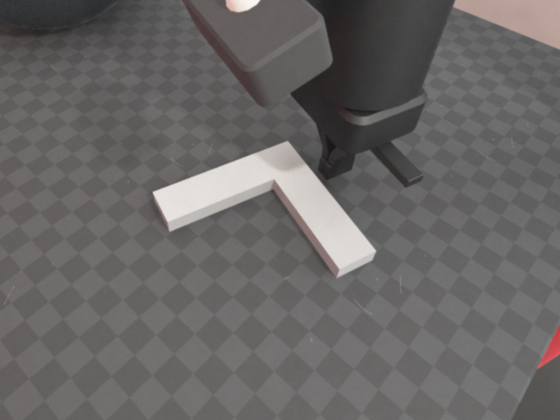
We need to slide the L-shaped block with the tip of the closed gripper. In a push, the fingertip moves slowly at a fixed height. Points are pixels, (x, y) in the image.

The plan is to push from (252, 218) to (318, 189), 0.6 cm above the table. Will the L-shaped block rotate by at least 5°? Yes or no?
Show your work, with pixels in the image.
In the image, it goes mostly right.
The center of mass is at (268, 197).
The push's line passes below the center of mass.
Pushing right, below the center of mass, turns it counterclockwise.
Answer: Yes
